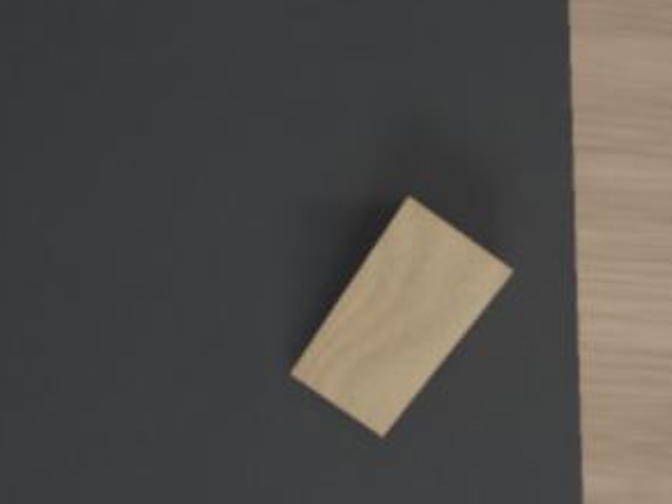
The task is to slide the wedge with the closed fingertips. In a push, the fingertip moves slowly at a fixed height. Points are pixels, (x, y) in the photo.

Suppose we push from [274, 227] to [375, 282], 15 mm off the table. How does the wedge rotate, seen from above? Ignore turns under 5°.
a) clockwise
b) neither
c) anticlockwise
b
